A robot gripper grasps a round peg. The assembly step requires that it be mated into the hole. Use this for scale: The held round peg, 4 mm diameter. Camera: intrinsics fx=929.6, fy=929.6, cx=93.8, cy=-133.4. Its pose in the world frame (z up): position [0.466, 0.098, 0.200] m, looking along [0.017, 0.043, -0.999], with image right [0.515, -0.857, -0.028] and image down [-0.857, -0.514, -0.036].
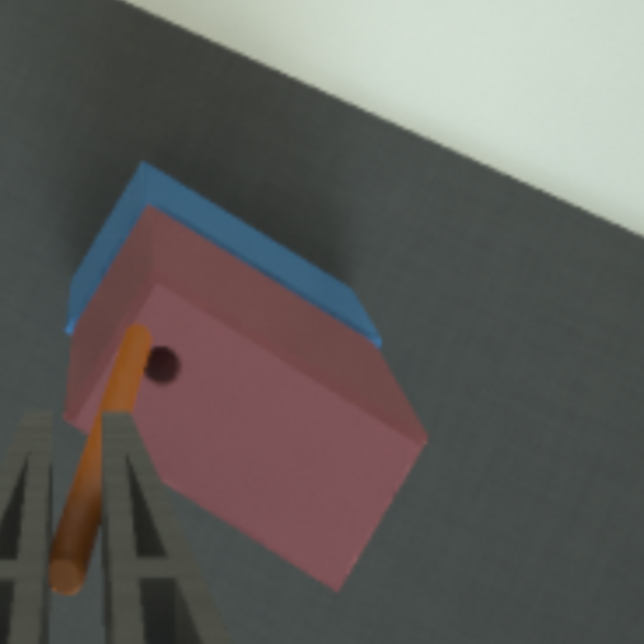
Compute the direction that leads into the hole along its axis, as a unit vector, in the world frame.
[0.00, 0.00, -1.00]
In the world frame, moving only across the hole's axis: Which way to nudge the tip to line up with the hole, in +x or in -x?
-x
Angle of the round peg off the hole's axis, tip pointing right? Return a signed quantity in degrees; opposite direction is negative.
9
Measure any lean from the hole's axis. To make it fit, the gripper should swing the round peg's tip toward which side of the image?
Left
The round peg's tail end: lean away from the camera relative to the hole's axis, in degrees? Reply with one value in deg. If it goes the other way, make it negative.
-1
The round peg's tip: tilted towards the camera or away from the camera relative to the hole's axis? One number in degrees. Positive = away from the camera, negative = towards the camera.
1
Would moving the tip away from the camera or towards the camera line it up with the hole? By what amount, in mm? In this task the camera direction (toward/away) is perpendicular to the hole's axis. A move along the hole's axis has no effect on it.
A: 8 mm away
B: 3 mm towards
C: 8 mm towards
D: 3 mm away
A
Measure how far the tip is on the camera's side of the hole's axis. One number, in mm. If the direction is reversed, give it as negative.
8
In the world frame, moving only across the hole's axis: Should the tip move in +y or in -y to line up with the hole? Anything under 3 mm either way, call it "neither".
-y
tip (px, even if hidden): (138, 336)
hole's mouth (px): (161, 365)
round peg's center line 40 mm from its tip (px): (84, 509)
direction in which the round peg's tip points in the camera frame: [0.19, 0.05, 0.98]
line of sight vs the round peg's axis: 25°
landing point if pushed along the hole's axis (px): (137, 313)
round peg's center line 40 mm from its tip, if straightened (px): (146, 520)
